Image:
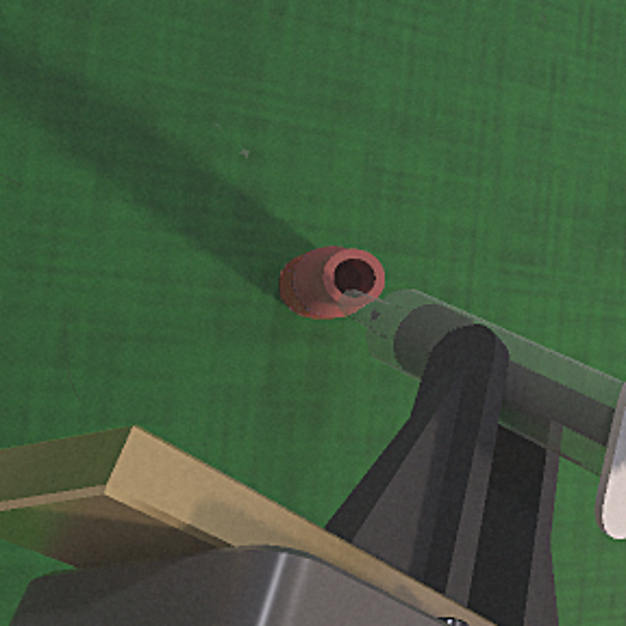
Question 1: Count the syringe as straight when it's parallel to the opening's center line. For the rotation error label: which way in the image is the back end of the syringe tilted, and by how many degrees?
Right, 22°

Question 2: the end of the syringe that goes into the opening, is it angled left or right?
left

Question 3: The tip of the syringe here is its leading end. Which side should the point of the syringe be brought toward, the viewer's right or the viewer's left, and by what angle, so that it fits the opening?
The viewer's right, 22°

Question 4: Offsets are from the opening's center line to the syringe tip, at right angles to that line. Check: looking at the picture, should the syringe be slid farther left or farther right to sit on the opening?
Farther right

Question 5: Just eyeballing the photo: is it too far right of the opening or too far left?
It's too far left.

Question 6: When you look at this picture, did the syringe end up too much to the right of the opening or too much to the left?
left

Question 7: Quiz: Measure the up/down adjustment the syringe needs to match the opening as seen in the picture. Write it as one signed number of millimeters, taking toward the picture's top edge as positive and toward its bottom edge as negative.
+4.5 mm

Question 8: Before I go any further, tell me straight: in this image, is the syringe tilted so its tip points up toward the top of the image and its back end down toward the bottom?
Yes

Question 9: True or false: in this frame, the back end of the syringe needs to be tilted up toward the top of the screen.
True
